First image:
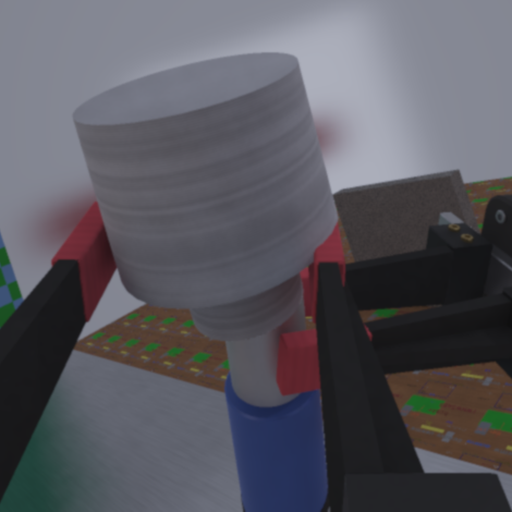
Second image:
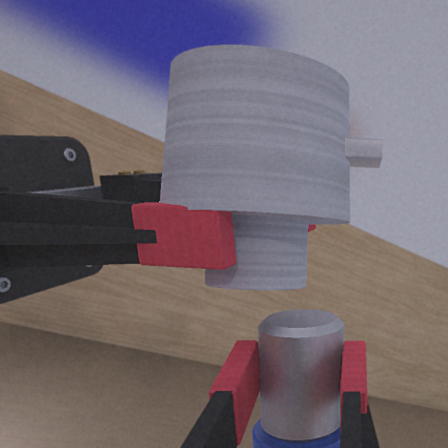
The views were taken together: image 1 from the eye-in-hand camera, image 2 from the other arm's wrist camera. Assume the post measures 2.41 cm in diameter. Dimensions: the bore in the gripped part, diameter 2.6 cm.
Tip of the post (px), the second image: [301, 317]
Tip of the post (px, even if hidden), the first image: [260, 290]
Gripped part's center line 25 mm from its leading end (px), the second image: [259, 199]
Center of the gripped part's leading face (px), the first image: [248, 300]
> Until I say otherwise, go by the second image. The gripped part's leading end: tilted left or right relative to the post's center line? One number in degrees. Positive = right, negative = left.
-3
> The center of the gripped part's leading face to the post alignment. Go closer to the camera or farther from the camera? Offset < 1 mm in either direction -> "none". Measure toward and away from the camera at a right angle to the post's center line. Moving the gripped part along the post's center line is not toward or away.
Closer
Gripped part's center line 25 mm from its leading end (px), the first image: [224, 214]
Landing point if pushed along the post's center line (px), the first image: [251, 326]
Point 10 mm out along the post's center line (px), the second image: [300, 283]
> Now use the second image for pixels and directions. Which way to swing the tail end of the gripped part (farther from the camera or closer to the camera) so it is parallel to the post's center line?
Closer
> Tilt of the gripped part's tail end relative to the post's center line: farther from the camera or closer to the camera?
Farther
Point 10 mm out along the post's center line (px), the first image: [257, 260]
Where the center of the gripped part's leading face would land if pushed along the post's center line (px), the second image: [257, 312]
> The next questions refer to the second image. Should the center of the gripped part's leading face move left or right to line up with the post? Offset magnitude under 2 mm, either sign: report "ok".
Right
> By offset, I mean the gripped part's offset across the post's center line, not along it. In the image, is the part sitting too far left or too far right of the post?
Left
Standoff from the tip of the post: 8.1 mm
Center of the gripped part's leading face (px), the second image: [256, 285]
